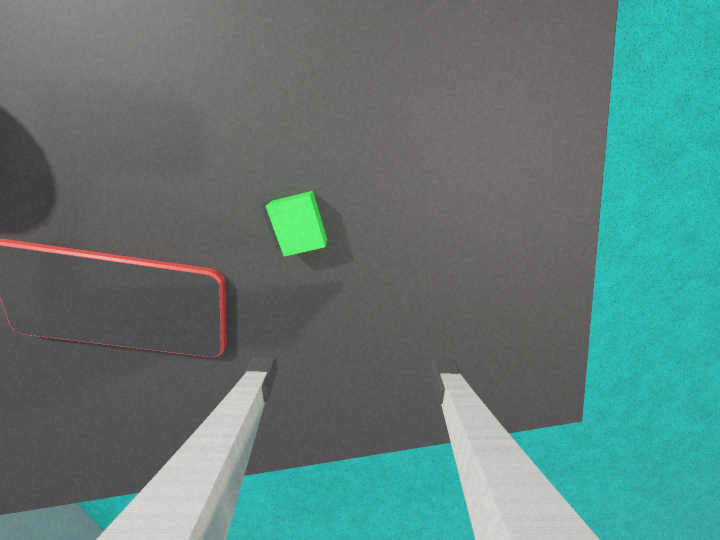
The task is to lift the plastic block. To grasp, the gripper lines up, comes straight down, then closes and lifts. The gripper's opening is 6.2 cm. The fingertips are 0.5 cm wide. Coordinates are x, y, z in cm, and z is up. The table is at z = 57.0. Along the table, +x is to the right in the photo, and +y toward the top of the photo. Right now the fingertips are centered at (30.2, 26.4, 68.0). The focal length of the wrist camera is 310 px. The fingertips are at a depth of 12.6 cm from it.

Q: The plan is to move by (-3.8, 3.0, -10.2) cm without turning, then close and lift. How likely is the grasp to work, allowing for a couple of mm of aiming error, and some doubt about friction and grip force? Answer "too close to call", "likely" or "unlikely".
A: likely

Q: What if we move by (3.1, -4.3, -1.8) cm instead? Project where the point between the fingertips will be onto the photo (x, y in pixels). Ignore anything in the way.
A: (415, 406)

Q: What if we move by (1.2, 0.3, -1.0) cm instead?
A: (382, 343)

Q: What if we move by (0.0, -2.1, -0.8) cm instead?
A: (354, 389)

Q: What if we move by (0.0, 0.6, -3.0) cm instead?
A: (354, 313)

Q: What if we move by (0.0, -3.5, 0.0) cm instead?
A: (354, 426)

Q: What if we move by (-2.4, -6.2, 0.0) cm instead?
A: (305, 465)

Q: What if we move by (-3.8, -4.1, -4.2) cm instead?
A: (290, 371)
